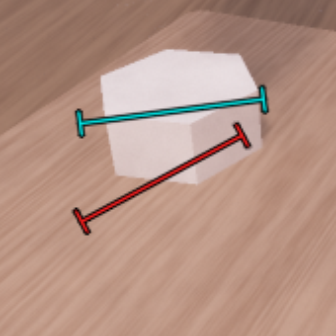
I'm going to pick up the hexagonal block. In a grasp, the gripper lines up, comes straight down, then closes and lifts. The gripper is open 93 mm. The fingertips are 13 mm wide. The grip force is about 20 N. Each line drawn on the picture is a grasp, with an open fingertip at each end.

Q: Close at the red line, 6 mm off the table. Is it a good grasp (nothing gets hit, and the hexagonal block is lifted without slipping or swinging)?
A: No.
